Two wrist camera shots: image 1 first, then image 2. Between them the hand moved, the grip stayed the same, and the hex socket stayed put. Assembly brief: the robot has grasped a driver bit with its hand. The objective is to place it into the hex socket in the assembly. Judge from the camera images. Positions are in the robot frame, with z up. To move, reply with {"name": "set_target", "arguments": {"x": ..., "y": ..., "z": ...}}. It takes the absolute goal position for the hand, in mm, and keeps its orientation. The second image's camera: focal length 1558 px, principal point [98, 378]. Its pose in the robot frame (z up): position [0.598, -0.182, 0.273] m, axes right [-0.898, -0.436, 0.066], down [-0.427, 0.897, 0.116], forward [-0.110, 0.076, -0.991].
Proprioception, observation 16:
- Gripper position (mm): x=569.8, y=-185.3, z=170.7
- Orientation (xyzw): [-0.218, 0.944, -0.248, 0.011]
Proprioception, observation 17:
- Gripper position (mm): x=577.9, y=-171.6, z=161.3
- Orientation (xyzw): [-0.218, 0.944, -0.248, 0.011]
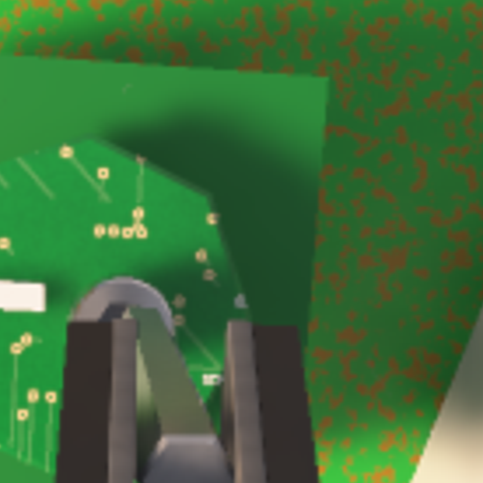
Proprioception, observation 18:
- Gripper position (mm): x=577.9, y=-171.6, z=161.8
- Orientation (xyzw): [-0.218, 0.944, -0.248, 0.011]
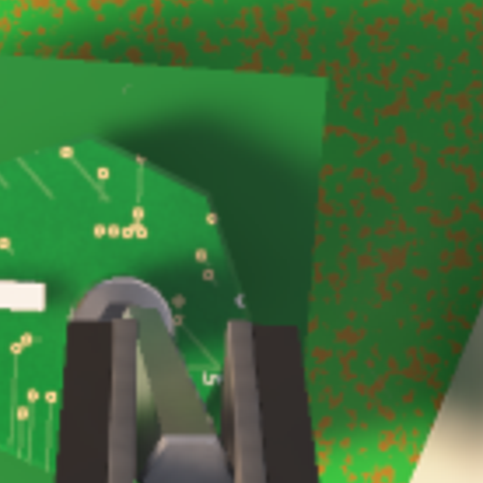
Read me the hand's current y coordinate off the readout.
-171.6 mm

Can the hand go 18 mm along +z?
{"name": "set_target", "arguments": {"x": 577.9, "y": -171.6, "z": 179.8}}

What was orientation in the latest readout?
[-0.218, 0.944, -0.248, 0.011]

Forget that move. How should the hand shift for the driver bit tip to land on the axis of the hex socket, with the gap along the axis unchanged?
{"name": "set_target", "arguments": {"x": 578.8, "y": -170.4, "z": 161.8}}
